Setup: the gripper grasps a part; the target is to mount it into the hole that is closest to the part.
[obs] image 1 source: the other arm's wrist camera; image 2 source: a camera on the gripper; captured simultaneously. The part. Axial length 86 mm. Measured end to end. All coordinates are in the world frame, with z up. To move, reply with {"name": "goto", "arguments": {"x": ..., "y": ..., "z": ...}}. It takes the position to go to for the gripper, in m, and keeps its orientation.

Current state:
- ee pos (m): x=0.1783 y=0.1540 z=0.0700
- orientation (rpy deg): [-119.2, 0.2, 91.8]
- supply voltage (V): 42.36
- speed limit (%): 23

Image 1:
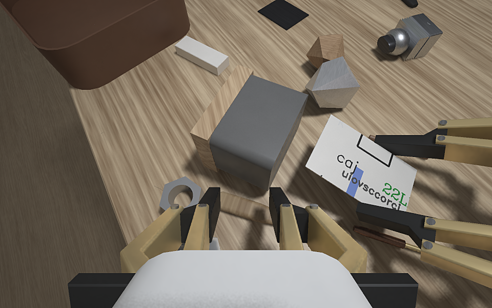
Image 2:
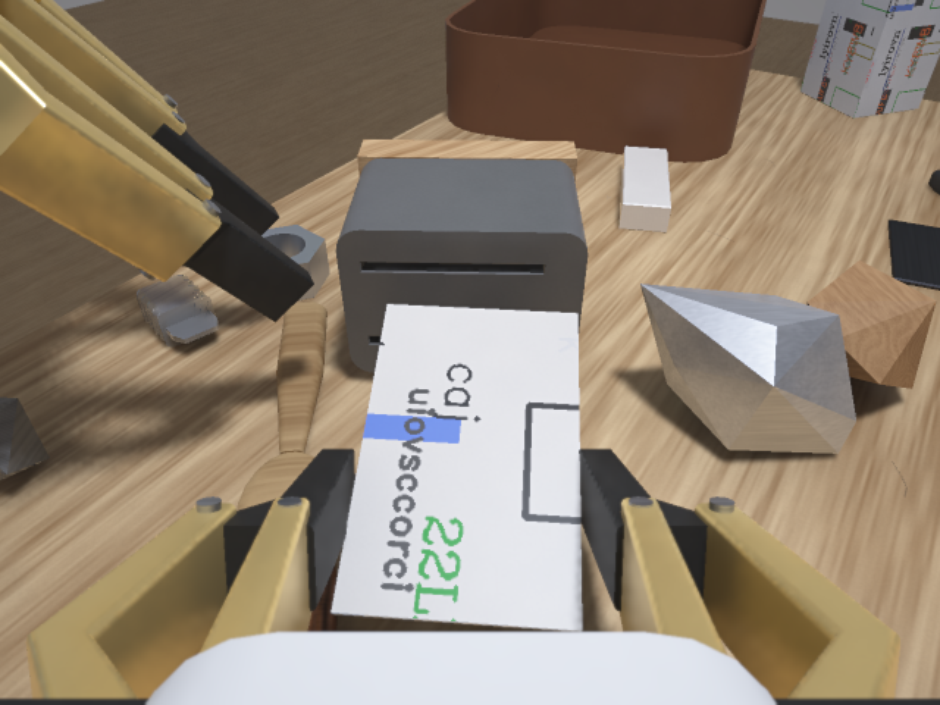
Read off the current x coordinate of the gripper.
0.1783
